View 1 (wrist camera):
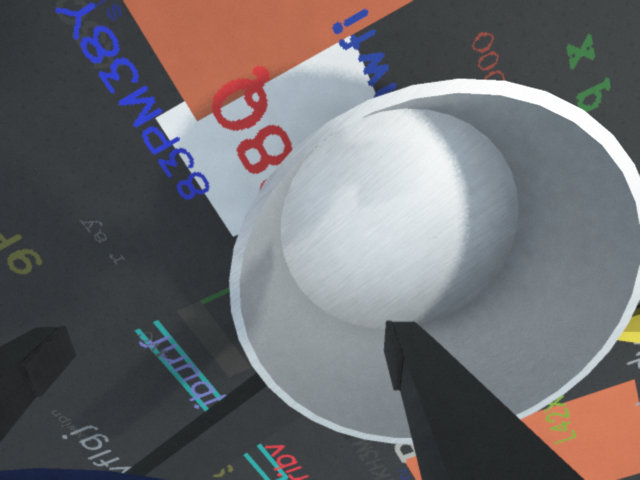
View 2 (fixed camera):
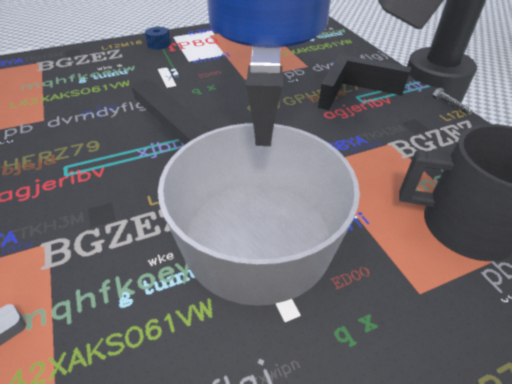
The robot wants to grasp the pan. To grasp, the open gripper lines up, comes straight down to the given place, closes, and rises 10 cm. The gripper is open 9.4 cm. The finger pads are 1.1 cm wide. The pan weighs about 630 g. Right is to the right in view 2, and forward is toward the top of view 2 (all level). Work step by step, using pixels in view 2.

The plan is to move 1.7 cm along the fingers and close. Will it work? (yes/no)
Open fingertips: (263, 157) and (266, 94)
Their height above the table: 7.1 cm
Way in: clear.
Between the pads: nothing. They close 0.3 cm short of it.
Answer: no
